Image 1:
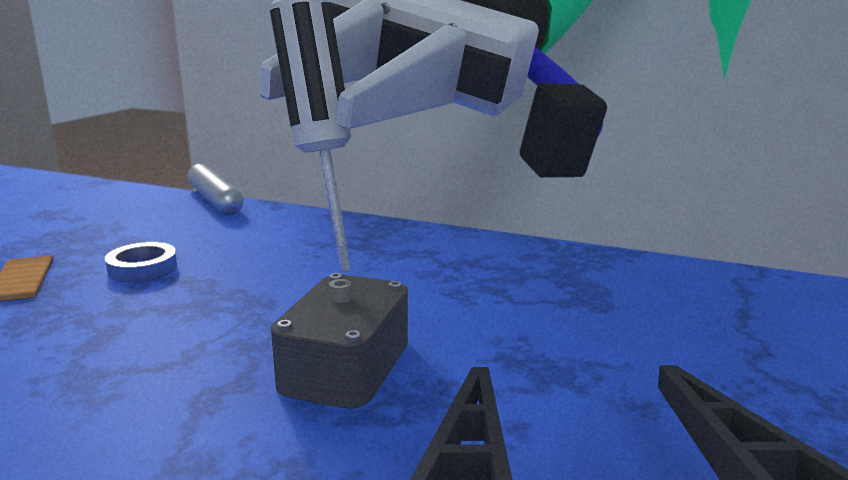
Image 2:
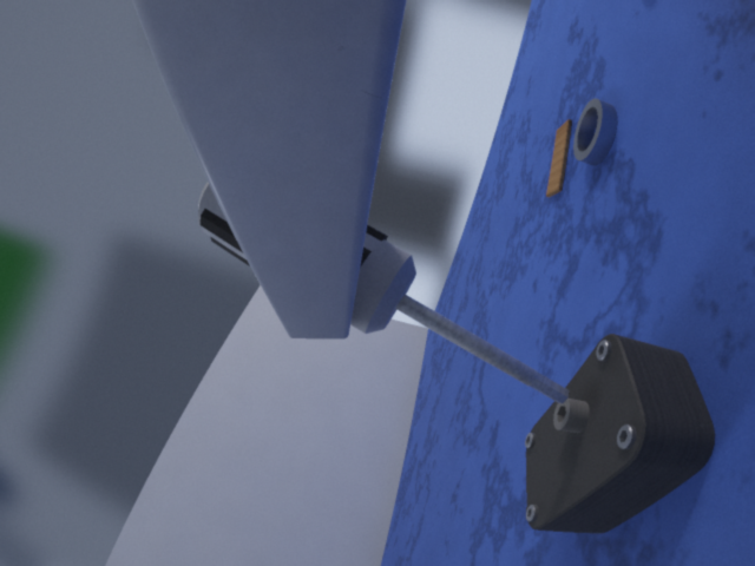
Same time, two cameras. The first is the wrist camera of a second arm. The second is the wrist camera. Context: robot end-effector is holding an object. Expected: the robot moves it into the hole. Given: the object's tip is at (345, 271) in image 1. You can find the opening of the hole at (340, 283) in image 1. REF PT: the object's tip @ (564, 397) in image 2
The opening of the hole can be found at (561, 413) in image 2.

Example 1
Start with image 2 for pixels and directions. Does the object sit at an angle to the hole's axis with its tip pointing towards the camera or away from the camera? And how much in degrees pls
1° towards
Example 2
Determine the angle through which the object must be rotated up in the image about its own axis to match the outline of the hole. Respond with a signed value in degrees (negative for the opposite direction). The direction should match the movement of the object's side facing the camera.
9
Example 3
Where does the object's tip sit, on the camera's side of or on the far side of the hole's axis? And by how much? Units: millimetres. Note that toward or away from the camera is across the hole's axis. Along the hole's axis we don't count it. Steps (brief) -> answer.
Image 2: tip at (564, 397), hole at (561, 413)
Image 1: tip at (345, 271), hole at (340, 283)
Let g be the gap along the axis, d the offset away from image 2's camera, and s the offset downward in image 2
s ≈ -4.1 mm
In image 2 it looks 0.1 mm out along the axis: 0.88 g + 0.47 d + 0.01 s = 0.1
In image 1 it looks 2.4 mm across the axis (right is positive): -0.91 d + 0.42 s = 2.4
Solving: g = 2.6 mm, d = -4.5 mm
Answer: 4.5 mm to the camera's side
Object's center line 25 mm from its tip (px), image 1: (334, 206)
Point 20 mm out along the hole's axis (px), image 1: (338, 232)
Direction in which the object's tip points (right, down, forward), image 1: [0.16, 0.98, 0.13]
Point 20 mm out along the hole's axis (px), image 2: (489, 399)
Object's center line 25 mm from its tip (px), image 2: (479, 347)
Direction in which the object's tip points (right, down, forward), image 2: [0.85, 0.50, -0.14]
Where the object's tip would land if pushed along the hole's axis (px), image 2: (573, 399)
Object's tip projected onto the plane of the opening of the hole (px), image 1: (346, 277)
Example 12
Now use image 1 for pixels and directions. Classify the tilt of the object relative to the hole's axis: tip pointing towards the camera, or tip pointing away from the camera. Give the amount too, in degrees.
14° towards
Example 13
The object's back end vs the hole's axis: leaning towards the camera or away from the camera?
Away
